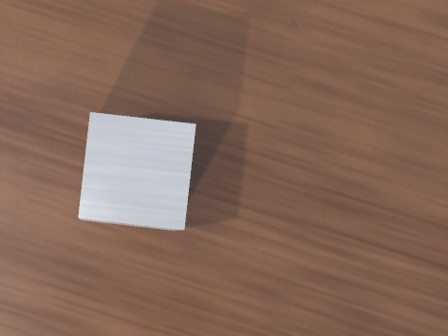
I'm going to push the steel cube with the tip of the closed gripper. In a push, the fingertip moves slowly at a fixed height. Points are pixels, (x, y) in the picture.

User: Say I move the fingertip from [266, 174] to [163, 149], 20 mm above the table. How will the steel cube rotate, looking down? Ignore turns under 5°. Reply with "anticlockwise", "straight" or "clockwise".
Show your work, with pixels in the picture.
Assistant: In the picture, it goes mostly left.
The center of mass is at [134, 175].
The push's line passes above the center of mass.
Pushing left, above the center of mass, turns it counterclockwise.
Answer: anticlockwise
